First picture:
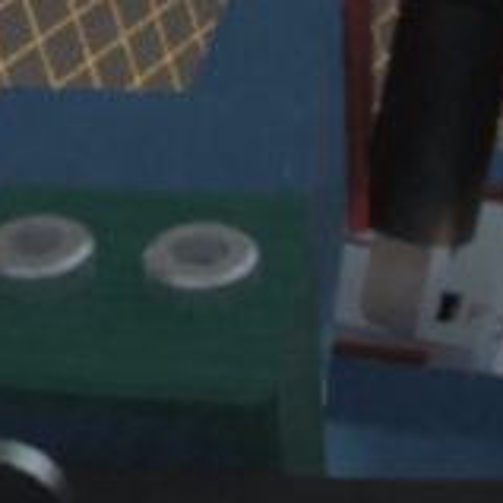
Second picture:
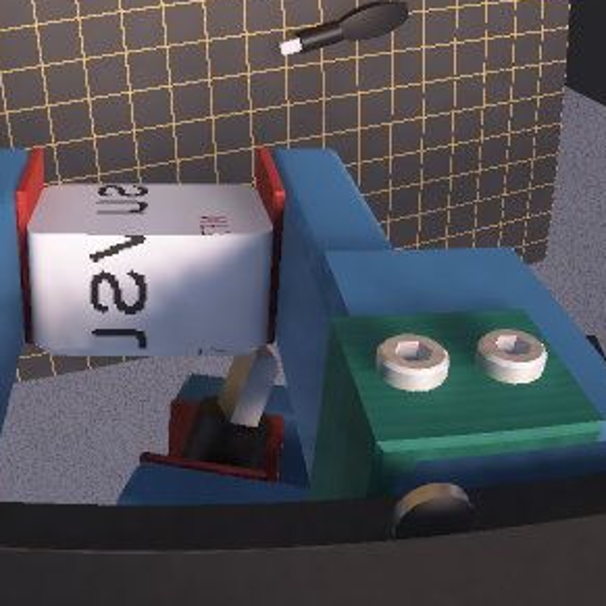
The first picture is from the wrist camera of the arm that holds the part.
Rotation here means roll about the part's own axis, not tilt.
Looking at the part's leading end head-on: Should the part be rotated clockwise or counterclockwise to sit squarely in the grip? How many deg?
27° clockwise
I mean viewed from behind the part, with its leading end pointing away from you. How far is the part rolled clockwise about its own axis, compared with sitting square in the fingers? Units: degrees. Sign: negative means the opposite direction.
27
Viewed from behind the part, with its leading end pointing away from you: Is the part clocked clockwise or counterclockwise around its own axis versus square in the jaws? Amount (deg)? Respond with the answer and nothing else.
27° clockwise
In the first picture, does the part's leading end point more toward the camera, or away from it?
away
